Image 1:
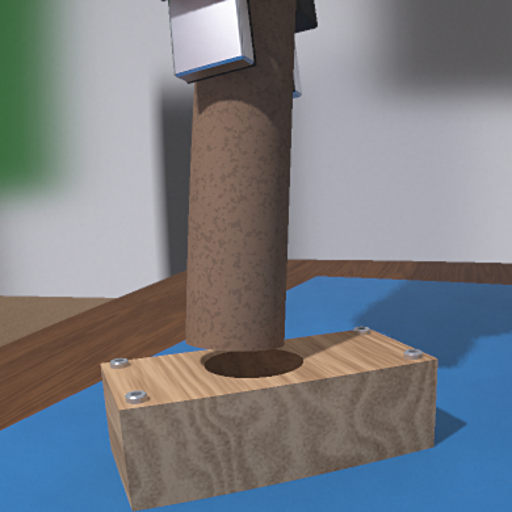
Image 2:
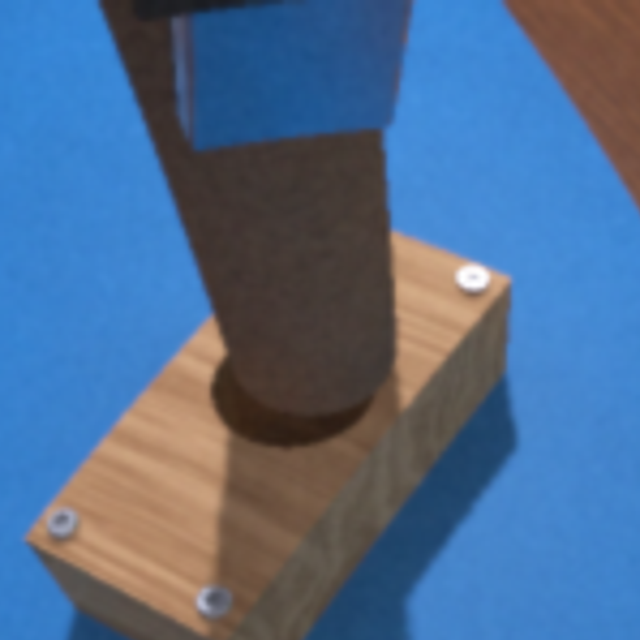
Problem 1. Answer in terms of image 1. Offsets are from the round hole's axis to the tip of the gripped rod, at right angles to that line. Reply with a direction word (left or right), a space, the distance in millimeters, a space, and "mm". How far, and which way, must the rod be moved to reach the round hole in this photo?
right 5.4 mm
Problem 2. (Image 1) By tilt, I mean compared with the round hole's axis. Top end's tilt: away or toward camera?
away
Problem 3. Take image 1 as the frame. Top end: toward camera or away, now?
away
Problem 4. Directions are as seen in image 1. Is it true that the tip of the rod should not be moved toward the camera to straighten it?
Yes
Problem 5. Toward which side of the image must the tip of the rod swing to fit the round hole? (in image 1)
Right
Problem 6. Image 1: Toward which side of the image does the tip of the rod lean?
Left
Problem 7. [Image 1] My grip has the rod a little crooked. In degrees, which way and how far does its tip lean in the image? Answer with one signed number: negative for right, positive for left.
4.2°
